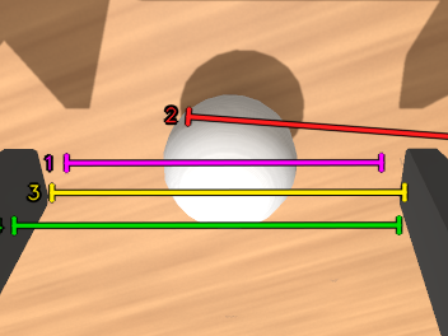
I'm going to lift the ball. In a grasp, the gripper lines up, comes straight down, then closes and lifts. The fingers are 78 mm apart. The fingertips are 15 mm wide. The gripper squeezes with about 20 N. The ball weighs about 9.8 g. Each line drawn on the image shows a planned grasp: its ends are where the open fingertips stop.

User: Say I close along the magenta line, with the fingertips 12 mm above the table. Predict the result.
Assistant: It's held firmly, and lifts cleanly.
